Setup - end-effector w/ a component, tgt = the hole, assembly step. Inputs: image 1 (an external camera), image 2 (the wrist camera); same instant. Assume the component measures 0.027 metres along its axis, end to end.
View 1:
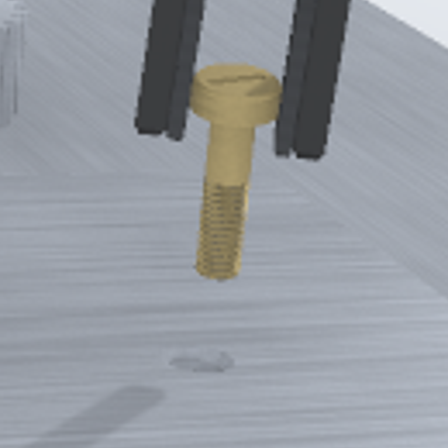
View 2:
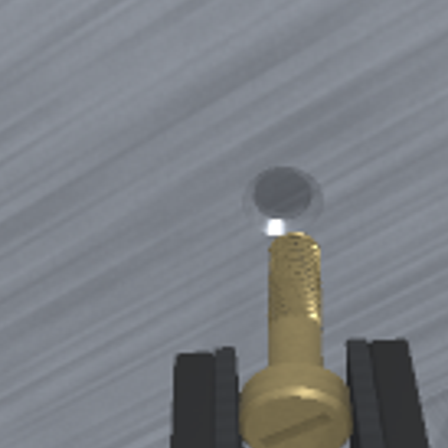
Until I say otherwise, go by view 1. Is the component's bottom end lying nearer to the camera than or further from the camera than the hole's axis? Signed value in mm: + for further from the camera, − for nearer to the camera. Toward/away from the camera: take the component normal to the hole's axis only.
1.0

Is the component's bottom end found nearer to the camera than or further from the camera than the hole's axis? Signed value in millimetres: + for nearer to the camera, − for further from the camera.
-1.0

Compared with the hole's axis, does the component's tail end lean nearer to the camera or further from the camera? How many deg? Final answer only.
7.6° nearer

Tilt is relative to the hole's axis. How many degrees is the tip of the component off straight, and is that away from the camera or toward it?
7.6°, away from the camera

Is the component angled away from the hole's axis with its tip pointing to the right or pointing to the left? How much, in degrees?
2.0° right

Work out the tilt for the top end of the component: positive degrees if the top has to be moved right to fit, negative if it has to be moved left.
+2.0°

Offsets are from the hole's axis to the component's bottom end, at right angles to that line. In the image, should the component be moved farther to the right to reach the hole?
No

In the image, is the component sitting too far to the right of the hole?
Yes
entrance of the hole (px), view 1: (196, 358)
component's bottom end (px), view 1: (217, 270)
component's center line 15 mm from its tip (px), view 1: (228, 166)
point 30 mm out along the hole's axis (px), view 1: (227, 140)
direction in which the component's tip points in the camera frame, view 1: [-0.04, 0.90, 0.44]
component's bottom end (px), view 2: (294, 250)
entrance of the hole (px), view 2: (283, 202)
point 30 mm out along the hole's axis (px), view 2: (290, 354)
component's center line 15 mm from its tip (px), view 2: (295, 344)
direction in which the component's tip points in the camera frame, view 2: [0.06, -0.69, 0.72]
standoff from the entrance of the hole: 12.1 mm
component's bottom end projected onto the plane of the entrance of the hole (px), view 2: (291, 194)
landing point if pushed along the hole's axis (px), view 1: (205, 356)
